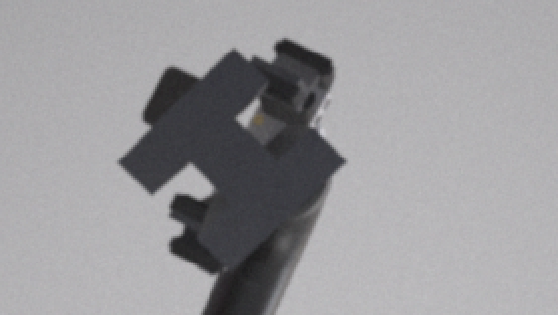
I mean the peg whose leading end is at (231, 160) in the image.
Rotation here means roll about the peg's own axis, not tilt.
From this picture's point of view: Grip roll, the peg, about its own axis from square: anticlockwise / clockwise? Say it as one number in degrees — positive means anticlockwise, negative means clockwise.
-18

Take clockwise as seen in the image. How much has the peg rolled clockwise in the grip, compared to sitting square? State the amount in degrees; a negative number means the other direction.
18
